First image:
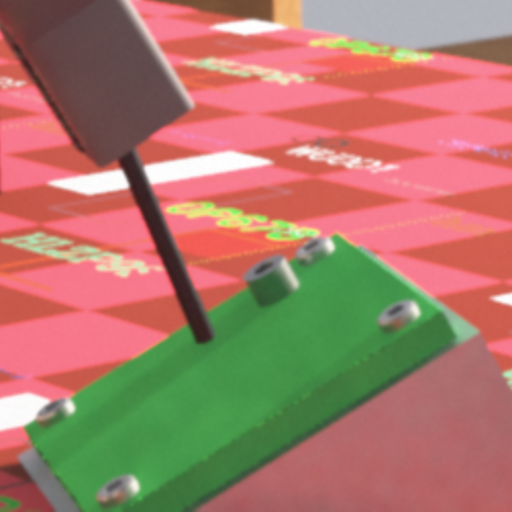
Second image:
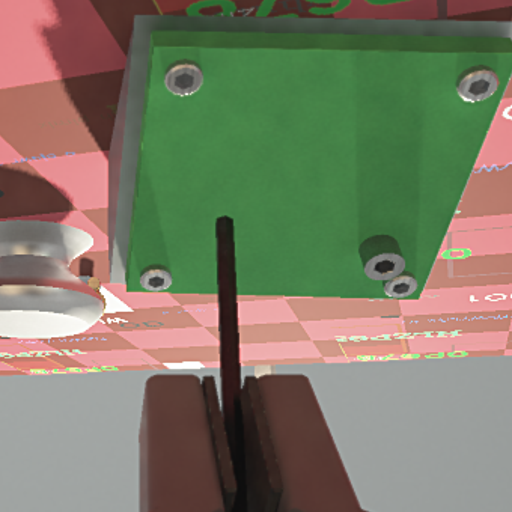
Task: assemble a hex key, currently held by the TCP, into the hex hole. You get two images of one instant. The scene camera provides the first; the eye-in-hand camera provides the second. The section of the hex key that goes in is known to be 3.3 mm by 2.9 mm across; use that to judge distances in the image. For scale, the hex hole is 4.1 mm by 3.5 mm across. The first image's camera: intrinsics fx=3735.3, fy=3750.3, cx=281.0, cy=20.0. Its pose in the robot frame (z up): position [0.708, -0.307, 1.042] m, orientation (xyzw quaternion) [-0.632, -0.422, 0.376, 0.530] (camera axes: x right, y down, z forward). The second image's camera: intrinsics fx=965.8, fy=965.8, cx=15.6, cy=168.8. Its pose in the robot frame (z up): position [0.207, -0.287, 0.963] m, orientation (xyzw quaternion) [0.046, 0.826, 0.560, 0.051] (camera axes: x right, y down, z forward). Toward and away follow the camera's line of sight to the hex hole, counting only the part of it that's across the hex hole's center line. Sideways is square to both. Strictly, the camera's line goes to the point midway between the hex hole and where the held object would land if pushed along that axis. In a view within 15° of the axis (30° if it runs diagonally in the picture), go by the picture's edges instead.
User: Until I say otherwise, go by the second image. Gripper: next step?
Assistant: Tilt the hex key's tail end 6 deg to the right and 4 deg nearer to the camera, pivoting on its tip. Shift the hex key 25.1 mm to the right and 27.5 mm further from the camera. Then slide it straight in.
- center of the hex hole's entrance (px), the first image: (263, 267)
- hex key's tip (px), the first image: (206, 339)
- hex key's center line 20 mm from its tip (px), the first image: (156, 224)
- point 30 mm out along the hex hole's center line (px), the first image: (173, 108)
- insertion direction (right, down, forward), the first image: [0.47, 0.85, 0.25]
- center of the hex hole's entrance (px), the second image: (384, 267)
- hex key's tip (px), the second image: (224, 220)
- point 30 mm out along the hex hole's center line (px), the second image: (430, 399)
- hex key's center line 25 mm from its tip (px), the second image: (229, 341)
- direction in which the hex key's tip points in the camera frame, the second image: [0.12, -0.72, 0.68]
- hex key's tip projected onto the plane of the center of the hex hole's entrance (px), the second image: (220, 198)
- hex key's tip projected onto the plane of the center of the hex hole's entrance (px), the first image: (224, 371)
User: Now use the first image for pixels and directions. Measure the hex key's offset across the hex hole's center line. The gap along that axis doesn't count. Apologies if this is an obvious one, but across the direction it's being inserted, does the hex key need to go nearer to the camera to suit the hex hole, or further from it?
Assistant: further
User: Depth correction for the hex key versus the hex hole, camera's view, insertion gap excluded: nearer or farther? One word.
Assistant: farther
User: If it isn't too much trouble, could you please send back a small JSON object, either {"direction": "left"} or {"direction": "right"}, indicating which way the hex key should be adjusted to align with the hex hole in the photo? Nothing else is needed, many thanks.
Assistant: {"direction": "right"}
